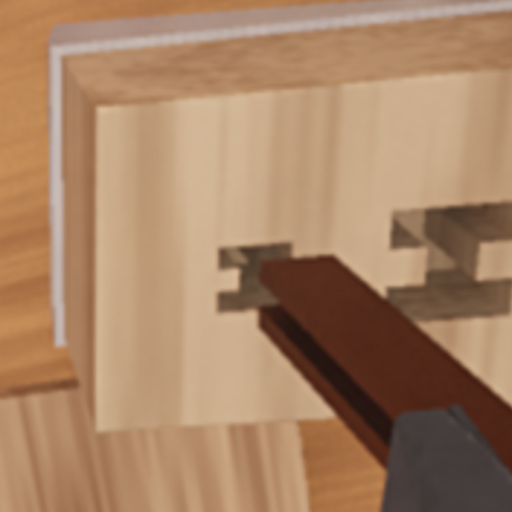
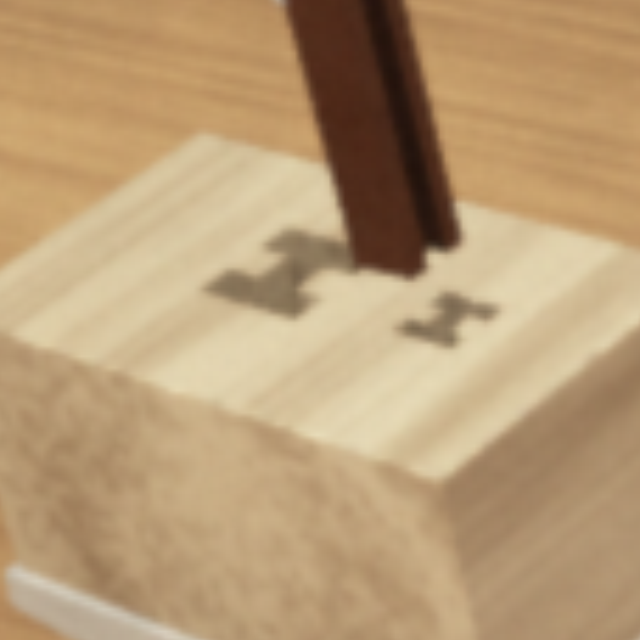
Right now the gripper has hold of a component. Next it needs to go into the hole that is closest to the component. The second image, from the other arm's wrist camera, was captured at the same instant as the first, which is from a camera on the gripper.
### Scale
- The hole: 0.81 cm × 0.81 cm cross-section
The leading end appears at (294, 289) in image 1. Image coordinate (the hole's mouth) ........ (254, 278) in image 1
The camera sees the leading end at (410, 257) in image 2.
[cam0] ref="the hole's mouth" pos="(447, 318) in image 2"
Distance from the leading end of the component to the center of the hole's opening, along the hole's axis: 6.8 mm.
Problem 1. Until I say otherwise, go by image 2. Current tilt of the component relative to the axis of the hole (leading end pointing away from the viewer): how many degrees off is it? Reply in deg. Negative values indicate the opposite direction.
-3
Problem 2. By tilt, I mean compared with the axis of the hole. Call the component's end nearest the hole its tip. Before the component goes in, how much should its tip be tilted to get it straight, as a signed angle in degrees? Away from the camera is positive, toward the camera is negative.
+3°
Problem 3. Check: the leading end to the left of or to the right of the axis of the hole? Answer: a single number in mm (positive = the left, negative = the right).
2
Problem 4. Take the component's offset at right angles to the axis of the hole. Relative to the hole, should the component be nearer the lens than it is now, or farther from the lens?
Nearer
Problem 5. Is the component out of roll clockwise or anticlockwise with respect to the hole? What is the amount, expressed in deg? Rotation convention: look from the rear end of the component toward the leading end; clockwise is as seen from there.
0°
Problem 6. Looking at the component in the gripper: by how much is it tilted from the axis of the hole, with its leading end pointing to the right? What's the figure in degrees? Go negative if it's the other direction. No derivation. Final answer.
2
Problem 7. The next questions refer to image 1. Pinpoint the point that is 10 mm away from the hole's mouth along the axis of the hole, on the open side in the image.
(275, 307)
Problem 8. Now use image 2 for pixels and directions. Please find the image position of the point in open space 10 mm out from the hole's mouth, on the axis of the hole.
(429, 231)
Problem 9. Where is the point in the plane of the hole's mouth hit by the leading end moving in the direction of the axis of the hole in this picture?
(422, 316)
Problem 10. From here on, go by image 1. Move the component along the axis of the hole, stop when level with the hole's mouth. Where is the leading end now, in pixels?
(278, 270)
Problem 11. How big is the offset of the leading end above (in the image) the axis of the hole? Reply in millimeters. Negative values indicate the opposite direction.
1
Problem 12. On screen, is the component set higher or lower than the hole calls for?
higher
